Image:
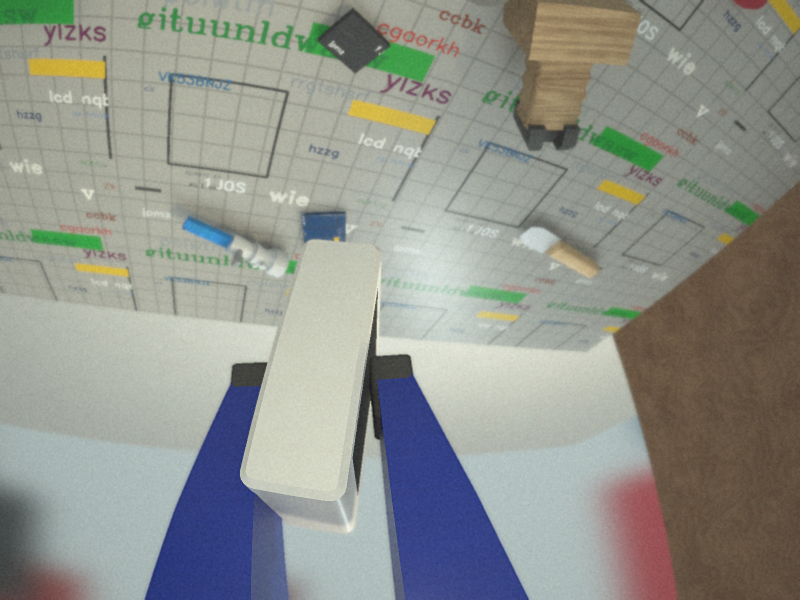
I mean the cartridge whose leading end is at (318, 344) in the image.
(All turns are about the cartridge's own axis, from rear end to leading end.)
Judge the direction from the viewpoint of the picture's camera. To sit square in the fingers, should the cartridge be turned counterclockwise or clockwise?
Counterclockwise

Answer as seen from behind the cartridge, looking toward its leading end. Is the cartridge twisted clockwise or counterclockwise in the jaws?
Counterclockwise

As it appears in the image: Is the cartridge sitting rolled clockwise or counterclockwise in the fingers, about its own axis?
Clockwise

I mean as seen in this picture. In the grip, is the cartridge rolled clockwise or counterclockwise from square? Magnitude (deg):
Clockwise, 12°

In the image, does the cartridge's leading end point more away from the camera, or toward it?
Toward
